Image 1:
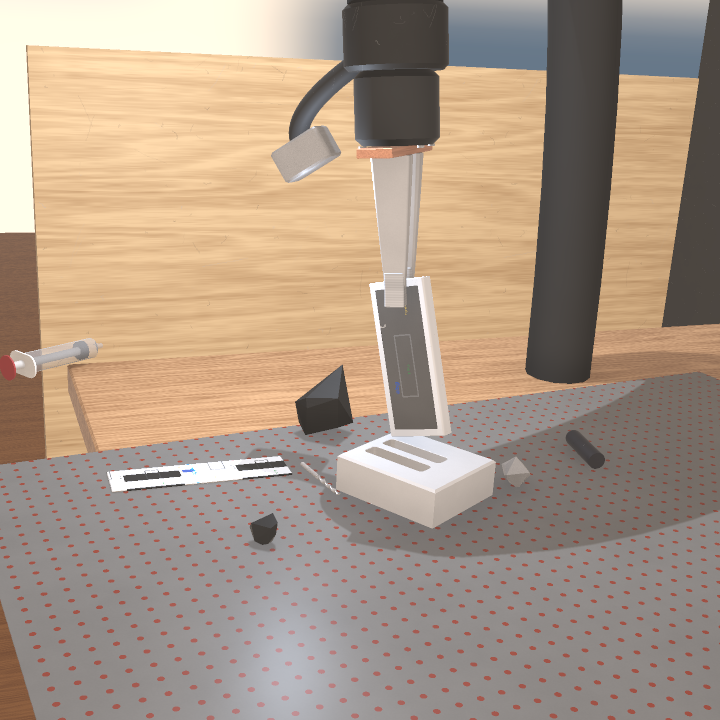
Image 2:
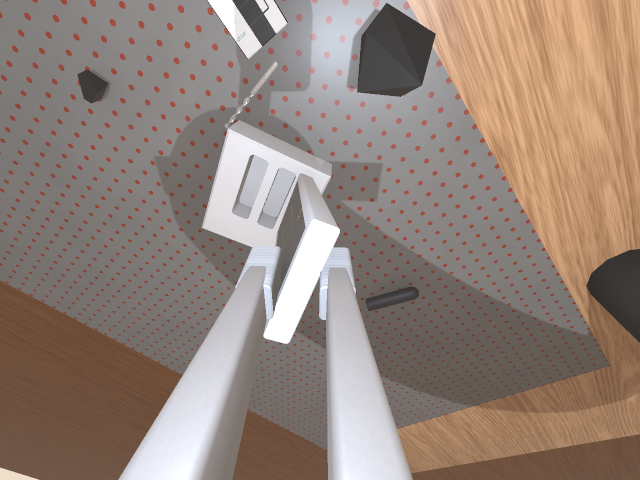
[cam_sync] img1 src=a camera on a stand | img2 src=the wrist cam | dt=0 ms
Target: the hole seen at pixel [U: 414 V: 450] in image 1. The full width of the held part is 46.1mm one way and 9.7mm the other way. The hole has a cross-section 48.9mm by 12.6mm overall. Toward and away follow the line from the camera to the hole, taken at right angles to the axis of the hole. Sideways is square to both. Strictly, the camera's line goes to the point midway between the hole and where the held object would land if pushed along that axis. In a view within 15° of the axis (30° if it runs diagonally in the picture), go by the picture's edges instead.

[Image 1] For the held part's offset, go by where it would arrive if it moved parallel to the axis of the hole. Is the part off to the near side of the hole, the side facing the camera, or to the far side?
far

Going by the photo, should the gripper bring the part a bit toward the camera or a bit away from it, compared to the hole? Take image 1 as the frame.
A bit toward the camera, 13.8 mm.

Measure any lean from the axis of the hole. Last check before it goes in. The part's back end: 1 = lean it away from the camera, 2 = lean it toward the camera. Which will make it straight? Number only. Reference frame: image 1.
2

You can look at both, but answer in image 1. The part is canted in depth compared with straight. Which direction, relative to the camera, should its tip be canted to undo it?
Away from the camera

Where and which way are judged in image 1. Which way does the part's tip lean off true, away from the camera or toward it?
Toward

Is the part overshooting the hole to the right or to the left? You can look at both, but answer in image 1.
right

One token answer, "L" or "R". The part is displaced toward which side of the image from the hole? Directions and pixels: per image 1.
R

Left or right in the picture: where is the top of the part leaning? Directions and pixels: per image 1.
Left

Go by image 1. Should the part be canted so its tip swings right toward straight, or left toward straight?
Left

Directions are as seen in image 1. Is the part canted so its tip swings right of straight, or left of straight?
Right
